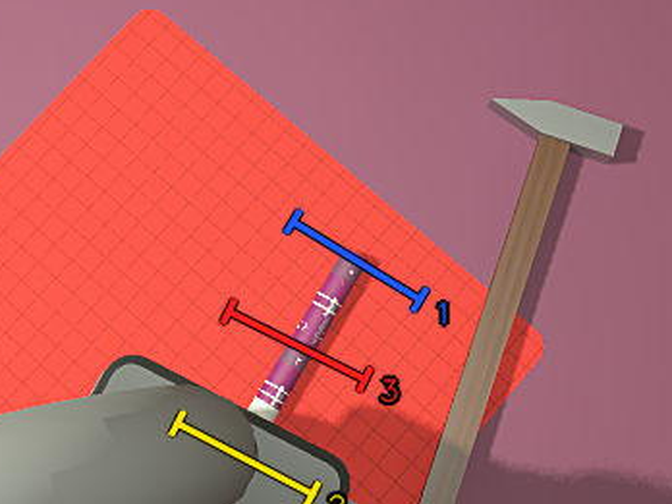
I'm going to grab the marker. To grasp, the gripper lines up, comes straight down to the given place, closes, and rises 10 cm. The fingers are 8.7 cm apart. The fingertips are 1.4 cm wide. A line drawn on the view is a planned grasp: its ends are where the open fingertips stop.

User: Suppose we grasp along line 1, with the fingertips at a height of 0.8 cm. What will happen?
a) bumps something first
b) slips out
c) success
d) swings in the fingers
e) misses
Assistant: c
